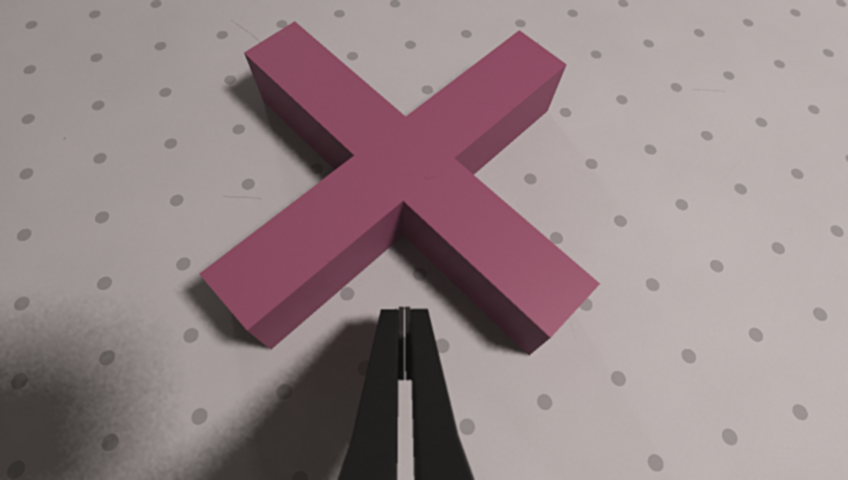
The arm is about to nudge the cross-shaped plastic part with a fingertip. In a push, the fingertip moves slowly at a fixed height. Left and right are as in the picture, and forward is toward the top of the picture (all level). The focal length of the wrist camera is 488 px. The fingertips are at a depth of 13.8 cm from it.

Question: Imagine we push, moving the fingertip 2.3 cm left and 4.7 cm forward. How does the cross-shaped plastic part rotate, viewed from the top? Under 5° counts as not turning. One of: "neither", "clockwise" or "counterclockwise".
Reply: clockwise

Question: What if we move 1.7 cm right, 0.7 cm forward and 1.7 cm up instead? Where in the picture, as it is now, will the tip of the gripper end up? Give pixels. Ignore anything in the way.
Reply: (472, 285)

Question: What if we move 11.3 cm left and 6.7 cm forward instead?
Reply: (66, 125)

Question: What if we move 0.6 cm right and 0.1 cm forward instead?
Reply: (425, 325)
